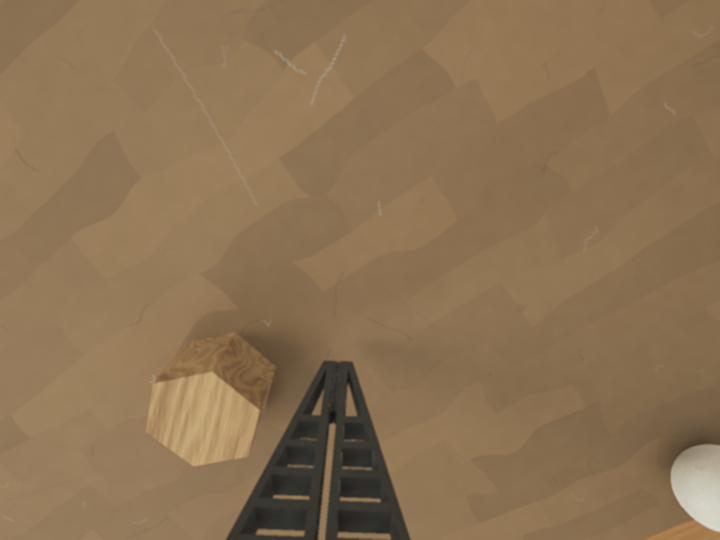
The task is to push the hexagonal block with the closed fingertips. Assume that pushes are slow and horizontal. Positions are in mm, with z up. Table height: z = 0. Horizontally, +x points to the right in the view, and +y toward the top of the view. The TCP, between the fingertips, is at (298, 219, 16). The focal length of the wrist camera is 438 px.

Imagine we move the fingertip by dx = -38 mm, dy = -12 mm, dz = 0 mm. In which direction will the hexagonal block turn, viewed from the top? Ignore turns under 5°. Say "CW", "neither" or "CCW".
neither

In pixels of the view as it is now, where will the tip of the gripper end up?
(245, 390)

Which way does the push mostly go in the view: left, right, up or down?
left

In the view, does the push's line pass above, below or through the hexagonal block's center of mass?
Through it
